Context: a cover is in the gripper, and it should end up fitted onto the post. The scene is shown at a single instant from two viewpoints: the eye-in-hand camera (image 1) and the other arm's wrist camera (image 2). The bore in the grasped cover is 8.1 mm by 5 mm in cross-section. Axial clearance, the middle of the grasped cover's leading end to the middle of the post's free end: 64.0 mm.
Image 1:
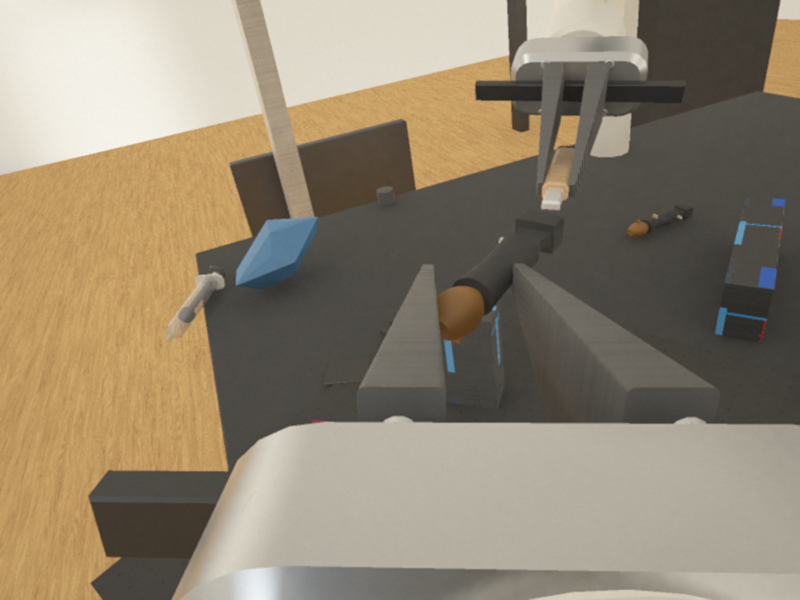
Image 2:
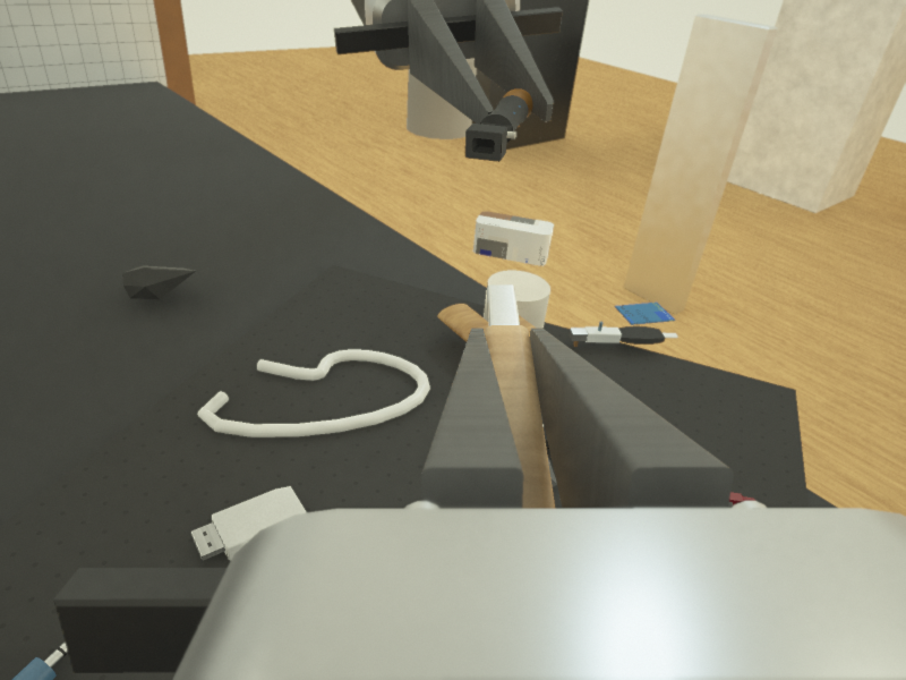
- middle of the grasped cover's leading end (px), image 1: (544, 226)
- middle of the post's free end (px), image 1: (550, 206)
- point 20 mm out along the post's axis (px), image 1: (545, 222)
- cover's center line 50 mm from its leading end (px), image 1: (469, 300)
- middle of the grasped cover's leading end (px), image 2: (483, 146)
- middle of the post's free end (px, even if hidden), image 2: (500, 289)
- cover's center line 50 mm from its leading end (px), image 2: (513, 109)
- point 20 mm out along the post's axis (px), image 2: (496, 251)
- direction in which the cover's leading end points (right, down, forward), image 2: [-0.29, 0.54, -0.79]
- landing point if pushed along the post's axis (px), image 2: (492, 244)
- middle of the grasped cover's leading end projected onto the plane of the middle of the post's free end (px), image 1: (560, 173)

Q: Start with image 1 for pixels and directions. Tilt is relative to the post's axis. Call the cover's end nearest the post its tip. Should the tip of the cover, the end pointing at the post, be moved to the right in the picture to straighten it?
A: No

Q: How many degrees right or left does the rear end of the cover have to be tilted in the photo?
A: 15° right.

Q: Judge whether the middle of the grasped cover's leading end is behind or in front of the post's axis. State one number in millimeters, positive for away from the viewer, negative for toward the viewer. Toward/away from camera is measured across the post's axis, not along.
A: -15

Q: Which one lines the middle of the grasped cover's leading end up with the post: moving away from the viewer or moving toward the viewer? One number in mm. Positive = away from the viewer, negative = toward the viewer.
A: 15

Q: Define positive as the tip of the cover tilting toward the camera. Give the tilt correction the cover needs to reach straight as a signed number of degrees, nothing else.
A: -9

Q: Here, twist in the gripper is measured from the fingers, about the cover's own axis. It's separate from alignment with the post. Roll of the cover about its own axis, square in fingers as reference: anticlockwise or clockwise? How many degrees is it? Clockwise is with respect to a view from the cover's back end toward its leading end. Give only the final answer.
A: anticlockwise, 4 degrees
